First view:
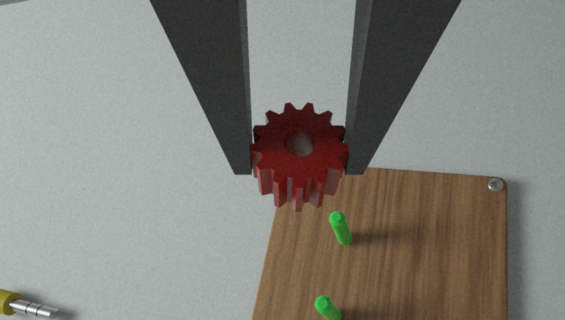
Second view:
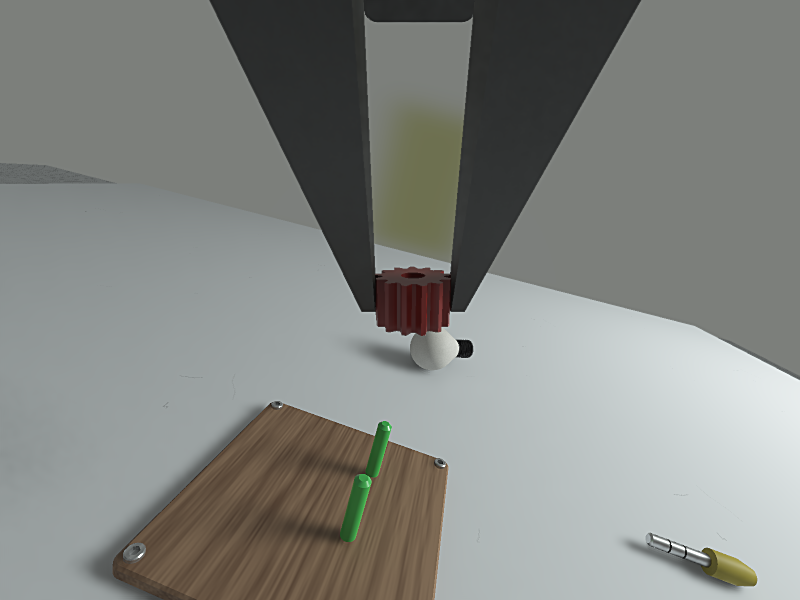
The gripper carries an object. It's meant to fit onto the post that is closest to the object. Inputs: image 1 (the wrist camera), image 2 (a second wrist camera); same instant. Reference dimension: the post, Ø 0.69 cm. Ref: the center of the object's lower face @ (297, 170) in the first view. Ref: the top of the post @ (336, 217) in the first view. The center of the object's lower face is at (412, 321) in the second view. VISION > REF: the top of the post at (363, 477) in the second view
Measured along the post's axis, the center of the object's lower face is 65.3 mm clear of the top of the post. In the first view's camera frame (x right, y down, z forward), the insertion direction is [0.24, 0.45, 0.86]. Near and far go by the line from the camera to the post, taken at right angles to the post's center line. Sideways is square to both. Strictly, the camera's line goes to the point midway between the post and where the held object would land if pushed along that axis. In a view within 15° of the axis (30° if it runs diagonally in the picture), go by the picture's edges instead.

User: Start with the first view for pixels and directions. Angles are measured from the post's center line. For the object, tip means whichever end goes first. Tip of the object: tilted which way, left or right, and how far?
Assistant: 13° to the left
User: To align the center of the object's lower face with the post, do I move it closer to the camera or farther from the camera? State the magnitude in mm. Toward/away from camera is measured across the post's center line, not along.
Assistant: Farther, 7.1 mm
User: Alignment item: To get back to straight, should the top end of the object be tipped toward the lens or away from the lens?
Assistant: The top end should be tipped 5° away from the lens.
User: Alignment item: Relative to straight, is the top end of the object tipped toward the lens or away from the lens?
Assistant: The top end is tipped 5° toward the lens.
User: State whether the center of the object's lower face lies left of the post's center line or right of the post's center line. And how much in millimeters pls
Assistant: Left, 5.8 mm
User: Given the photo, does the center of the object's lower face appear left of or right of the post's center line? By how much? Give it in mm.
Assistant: Left, 5.8 mm
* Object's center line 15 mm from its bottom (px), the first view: (299, 146)
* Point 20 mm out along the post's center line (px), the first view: (329, 199)
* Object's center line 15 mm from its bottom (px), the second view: (413, 280)
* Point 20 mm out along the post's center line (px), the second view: (374, 436)
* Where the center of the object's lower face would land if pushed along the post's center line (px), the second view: (372, 463)
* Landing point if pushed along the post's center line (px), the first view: (330, 237)
